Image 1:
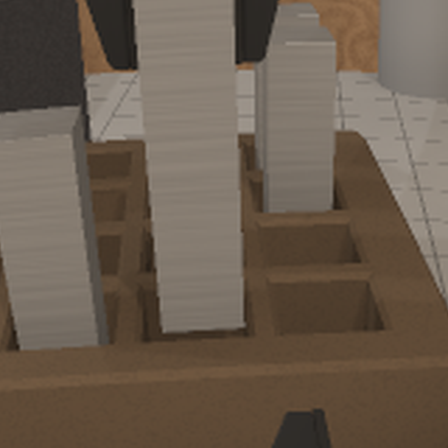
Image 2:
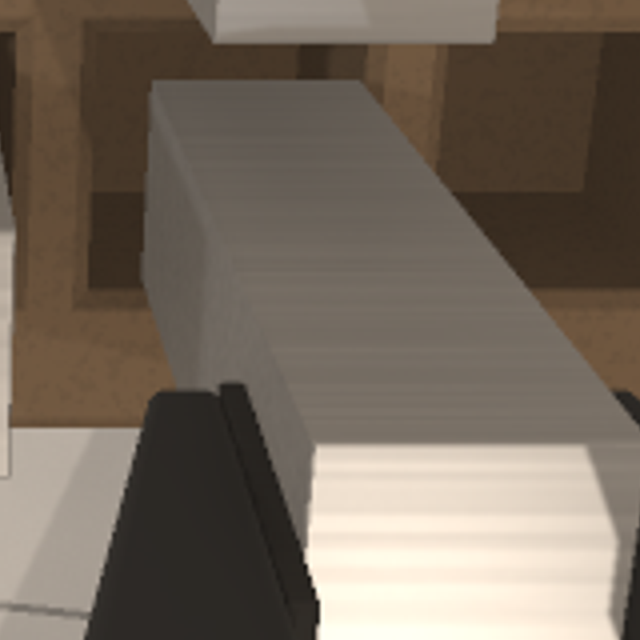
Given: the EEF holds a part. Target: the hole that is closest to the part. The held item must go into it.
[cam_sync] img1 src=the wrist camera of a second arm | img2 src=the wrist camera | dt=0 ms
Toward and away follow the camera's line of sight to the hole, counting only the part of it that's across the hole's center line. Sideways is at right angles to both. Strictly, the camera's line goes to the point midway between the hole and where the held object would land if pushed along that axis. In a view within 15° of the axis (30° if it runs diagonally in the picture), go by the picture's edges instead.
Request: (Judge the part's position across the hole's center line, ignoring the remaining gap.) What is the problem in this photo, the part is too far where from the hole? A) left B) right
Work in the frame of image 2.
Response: B
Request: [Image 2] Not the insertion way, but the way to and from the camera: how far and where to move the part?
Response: 2.0 mm closer to the camera
